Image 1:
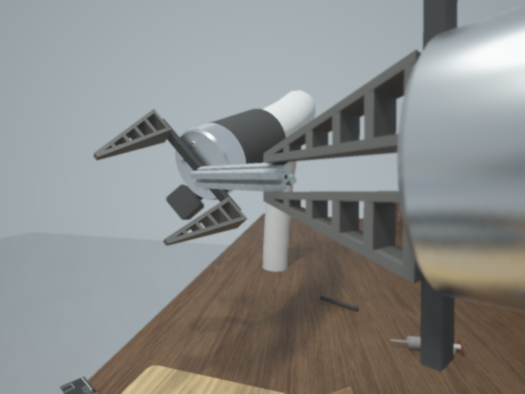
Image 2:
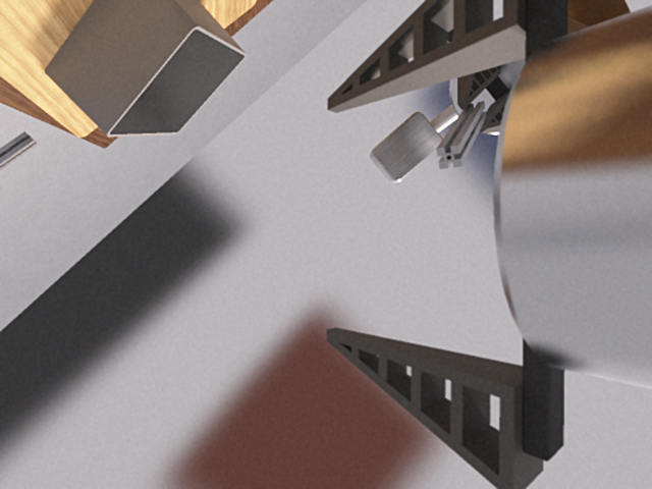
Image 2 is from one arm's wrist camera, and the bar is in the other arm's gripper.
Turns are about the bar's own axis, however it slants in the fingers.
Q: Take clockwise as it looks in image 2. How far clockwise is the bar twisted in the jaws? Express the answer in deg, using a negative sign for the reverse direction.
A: 29.6
